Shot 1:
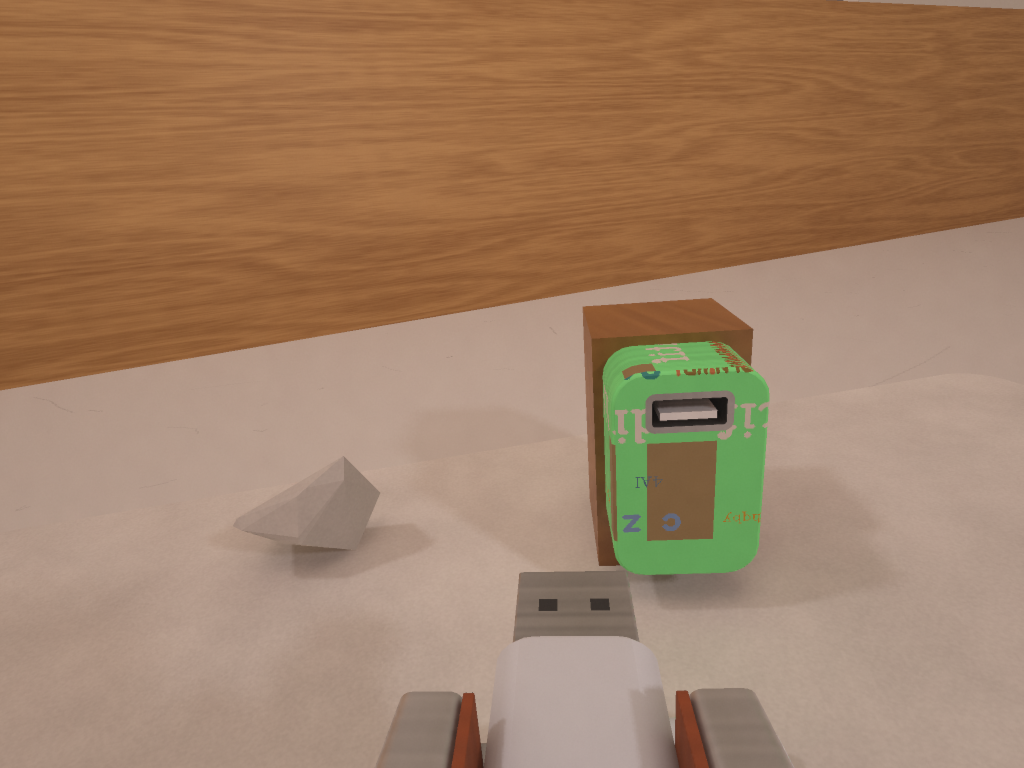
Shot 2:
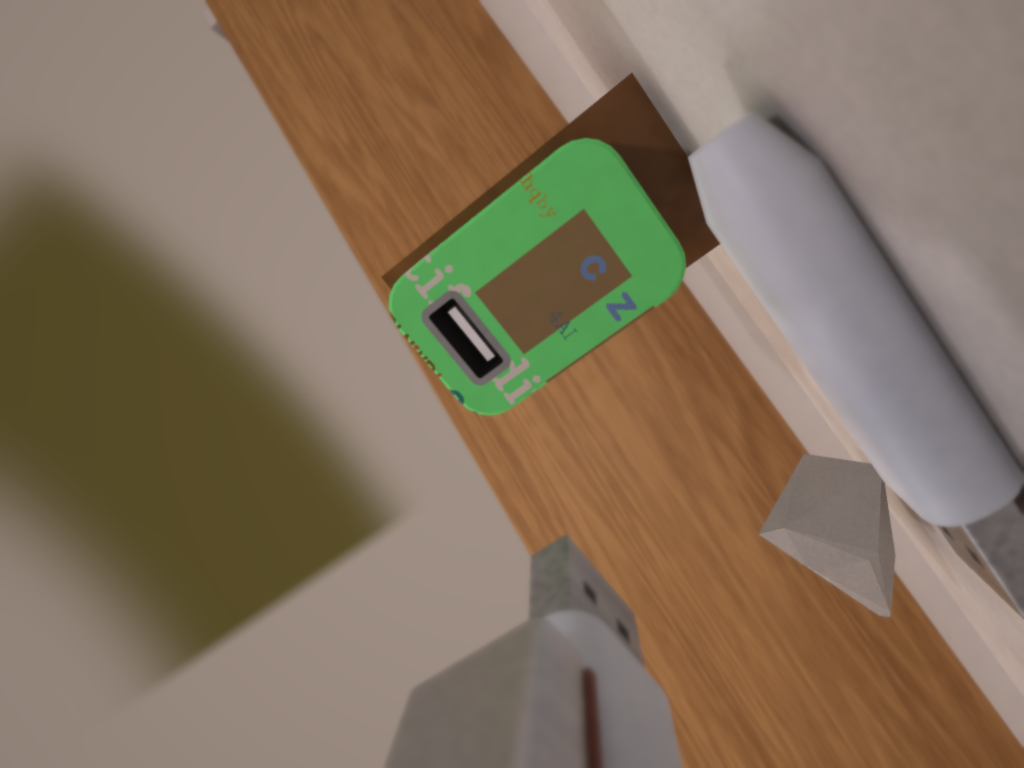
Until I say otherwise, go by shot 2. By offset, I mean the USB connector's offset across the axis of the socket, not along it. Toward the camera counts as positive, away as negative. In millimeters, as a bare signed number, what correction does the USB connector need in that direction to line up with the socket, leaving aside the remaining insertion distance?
12.2
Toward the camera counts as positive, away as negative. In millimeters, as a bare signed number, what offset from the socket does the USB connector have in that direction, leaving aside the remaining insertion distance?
-12.2
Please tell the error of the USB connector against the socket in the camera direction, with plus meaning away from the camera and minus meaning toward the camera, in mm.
+12.2 mm
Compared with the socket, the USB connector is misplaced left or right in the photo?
Right
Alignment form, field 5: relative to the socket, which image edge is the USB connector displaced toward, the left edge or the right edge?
Right edge
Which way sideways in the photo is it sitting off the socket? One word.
right
